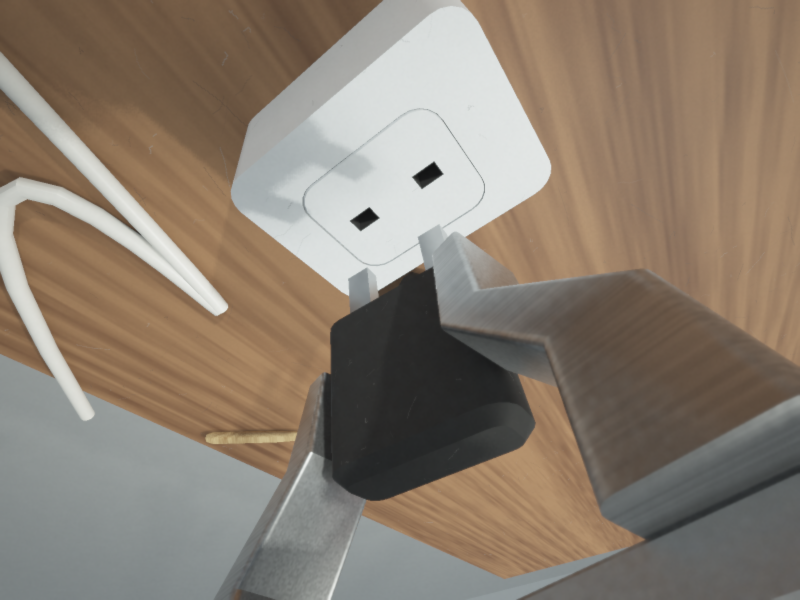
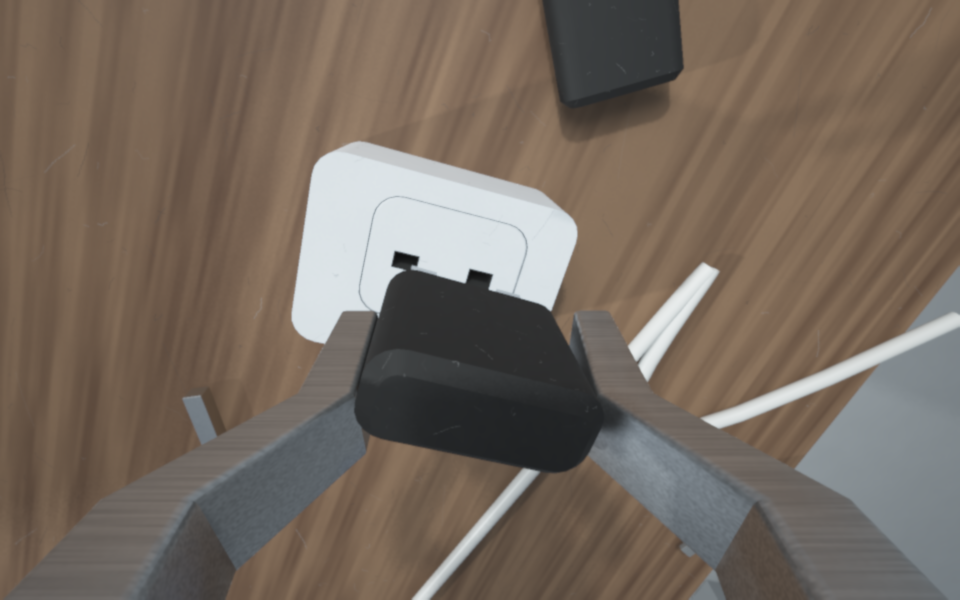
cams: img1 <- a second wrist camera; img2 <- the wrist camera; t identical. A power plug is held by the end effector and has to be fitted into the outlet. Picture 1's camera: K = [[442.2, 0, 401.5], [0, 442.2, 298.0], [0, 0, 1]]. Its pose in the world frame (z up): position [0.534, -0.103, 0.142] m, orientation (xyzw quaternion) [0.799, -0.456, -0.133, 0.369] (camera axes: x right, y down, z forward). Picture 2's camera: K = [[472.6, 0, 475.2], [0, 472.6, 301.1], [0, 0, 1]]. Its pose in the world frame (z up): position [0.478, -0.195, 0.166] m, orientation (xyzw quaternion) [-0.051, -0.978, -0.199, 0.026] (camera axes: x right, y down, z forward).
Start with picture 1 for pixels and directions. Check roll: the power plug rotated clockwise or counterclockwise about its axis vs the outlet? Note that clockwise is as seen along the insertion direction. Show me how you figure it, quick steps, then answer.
Across its leading end, its midline runs from x=352, y=281 to x=442, y=227
Matched to the outlet, that would run from x=353, y=282 to x=441, y=226
So it's rolled about 2° clockwise
=> Clockwise
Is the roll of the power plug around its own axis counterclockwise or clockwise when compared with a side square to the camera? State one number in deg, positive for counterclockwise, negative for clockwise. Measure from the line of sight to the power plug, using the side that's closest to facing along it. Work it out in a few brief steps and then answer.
Across its leading end, its midline runs from x=352, y=281 to x=442, y=227
Square to the camera, that would run from x=342, y=265 to x=449, y=246
So it's rolled about 26° counterclockwise
=> 26
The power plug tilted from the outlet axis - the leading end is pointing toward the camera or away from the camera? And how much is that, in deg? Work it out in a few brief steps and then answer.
Leading end at x=395, y=255
50 mm back along its center line: x=427, y=433
If it were straight, that would be at x=427, y=433
The difference has a component of 0.0 px toward the camera
At about 2.59 px/mm, that's 0.0 / 2.59 = 0.0 mm
Its back end leans asin(0.0 / 50) = 0° that way
=> 0°
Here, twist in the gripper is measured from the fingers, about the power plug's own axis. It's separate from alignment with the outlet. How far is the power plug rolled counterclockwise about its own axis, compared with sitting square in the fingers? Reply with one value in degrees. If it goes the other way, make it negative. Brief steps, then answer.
Across its leading end, its midline runs from x=352, y=281 to x=442, y=227
Square in the fingers, that would run from x=364, y=289 to x=431, y=217
So it's rolled about 18° clockwise
=> -18
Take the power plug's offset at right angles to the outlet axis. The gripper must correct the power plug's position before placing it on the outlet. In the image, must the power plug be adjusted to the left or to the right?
To the right
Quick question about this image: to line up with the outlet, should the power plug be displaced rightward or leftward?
It should be displaced rightward.
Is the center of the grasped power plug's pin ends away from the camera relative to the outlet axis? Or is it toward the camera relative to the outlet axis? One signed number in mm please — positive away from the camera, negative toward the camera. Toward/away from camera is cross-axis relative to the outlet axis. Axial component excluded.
5.0
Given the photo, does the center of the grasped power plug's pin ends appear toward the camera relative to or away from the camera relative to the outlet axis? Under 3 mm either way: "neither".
Away
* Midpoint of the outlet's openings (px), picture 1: x=395, y=198
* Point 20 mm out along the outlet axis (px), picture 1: x=404, y=242
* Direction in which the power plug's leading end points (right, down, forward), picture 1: [-0.12, -0.71, 0.69]
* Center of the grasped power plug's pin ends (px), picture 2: x=464, y=286
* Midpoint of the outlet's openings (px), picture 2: x=442, y=270
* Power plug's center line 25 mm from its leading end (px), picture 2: x=470, y=330
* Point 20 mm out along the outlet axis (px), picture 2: x=443, y=296
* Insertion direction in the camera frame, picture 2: [-0.07, -0.39, 0.92]
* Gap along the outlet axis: 18.4 mm
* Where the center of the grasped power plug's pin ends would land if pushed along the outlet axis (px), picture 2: x=461, y=264
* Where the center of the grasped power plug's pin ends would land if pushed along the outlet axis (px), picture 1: x=388, y=214
